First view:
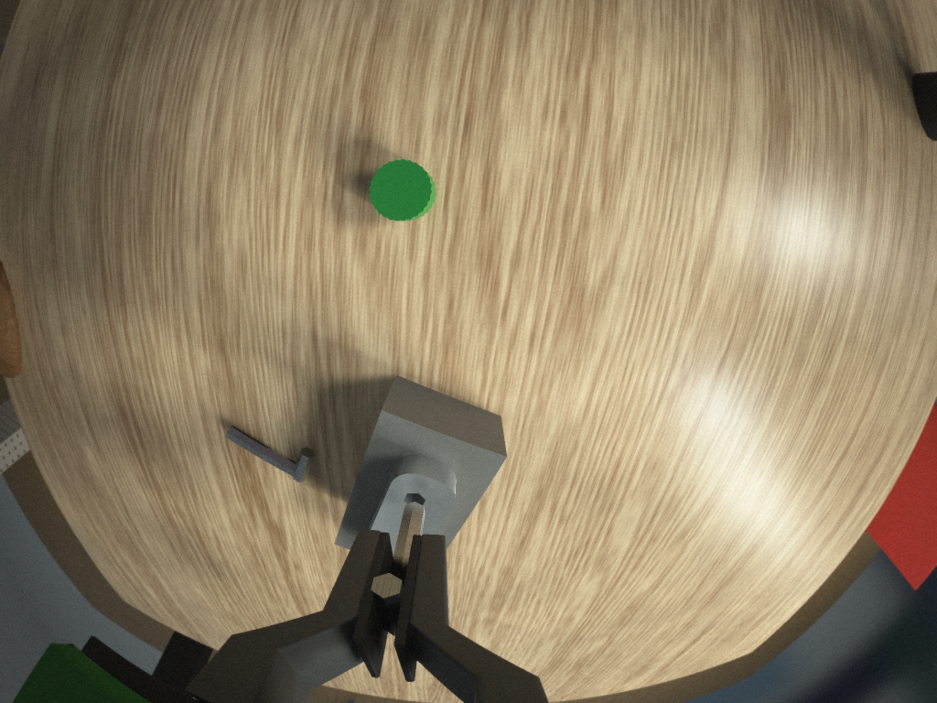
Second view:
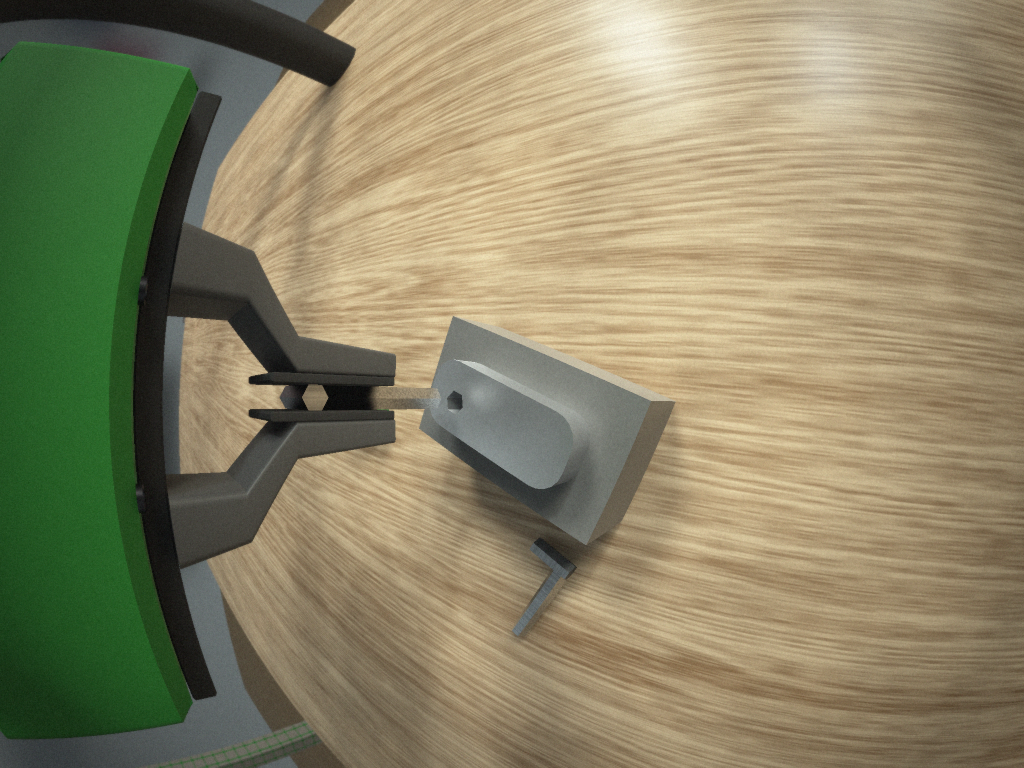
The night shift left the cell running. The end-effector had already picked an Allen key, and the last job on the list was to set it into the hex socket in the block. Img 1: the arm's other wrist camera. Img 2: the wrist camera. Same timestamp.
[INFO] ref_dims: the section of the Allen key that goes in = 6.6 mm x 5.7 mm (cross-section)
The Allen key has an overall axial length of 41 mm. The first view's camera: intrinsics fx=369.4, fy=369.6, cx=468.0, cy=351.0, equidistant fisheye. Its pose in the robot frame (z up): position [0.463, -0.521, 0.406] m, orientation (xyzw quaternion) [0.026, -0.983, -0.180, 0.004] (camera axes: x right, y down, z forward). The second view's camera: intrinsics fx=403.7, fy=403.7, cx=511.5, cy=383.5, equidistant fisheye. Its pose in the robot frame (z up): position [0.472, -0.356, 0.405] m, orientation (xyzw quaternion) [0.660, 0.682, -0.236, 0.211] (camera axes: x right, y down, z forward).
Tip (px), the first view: [415, 508]
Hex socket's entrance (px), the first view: [414, 500]
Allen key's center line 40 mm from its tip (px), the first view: [393, 625]
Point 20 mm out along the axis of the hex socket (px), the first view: [406, 549]
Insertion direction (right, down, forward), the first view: [0.00, -0.36, 0.93]
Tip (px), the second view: [434, 398]
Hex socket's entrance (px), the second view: [454, 402]
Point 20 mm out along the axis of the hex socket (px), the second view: [400, 401]
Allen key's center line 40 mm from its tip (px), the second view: [301, 397]
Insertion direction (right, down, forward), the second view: [0.60, 0.04, 0.80]
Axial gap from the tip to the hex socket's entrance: 6 mm
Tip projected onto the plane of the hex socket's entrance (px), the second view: [449, 398]
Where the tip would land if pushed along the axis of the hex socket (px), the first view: [417, 495]

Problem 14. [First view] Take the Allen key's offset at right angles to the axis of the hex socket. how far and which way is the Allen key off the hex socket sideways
1 mm right

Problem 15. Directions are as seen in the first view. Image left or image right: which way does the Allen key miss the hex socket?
Image right

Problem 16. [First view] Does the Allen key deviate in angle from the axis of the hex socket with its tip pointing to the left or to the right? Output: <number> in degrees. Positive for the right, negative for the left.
1

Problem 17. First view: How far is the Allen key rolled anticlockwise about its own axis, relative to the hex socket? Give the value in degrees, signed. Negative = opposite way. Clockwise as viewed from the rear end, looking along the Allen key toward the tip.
23

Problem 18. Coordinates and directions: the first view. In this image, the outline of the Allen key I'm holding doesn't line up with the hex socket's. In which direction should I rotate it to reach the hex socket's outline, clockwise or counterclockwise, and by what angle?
Clockwise, 23°.

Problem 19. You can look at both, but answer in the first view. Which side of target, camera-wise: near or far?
Near.

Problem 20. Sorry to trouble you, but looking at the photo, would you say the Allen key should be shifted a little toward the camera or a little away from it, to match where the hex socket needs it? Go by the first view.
away

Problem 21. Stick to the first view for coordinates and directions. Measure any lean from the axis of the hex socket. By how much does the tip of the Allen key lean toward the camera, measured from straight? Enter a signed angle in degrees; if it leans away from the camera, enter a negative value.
-2°

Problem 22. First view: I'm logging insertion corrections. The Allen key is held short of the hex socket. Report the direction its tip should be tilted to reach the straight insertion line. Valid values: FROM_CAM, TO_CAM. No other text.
TO_CAM

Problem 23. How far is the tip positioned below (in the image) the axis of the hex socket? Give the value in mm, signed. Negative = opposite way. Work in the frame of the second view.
-1
